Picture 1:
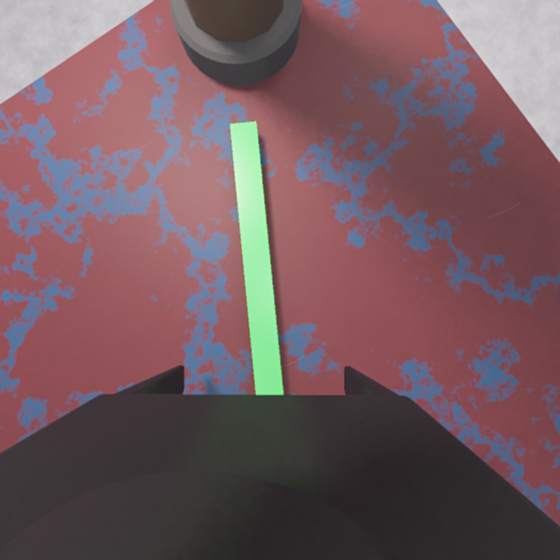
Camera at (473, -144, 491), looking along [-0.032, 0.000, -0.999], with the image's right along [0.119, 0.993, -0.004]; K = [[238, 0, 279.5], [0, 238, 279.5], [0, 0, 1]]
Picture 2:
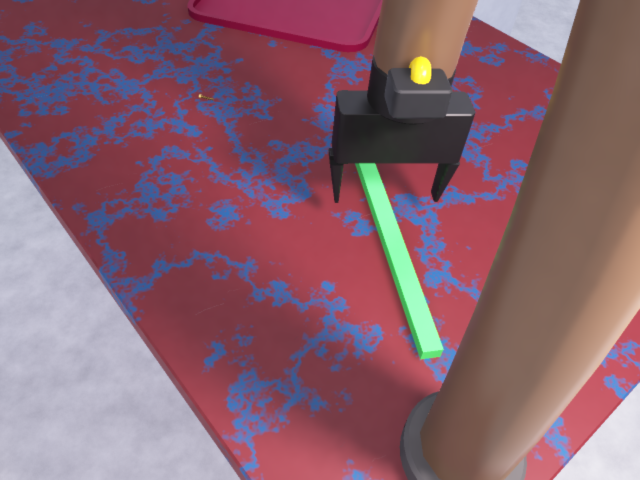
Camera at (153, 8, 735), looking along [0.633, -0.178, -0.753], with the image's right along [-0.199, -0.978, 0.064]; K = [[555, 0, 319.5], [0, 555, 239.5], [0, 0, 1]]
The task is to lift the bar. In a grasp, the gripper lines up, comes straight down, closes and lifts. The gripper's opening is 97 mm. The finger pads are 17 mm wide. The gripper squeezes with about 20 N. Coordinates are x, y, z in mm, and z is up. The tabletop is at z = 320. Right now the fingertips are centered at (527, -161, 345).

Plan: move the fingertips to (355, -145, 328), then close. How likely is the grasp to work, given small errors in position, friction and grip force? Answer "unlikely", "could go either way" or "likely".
could go either way

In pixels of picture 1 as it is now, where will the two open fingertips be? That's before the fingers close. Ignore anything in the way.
(191, 120) and (329, 121)

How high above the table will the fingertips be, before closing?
8 mm
